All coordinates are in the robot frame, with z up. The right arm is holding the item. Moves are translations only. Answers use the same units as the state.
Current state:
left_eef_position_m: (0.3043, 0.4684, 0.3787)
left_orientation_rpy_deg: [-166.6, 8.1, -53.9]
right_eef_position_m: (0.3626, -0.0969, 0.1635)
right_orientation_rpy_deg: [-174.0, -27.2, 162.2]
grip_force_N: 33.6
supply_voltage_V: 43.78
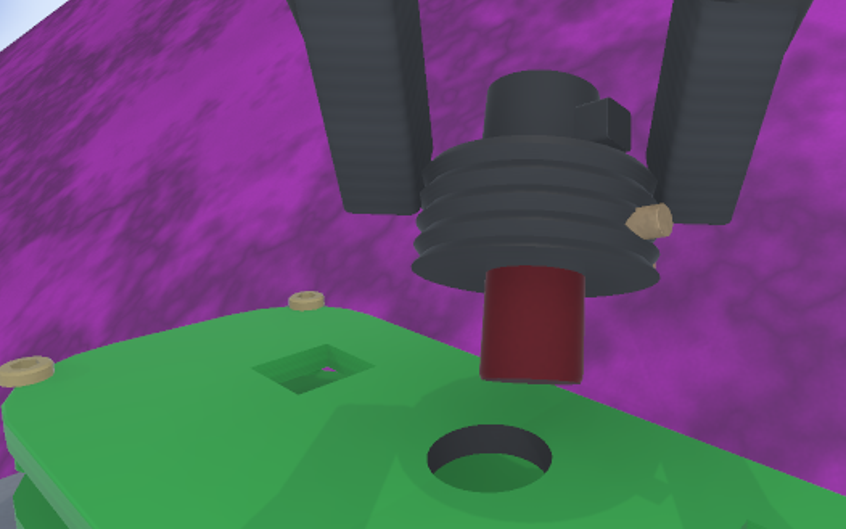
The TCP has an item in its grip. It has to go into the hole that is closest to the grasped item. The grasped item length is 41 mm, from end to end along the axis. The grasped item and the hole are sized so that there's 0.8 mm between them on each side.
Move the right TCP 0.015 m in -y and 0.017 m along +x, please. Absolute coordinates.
(0.3796, -0.1119, 0.1635)
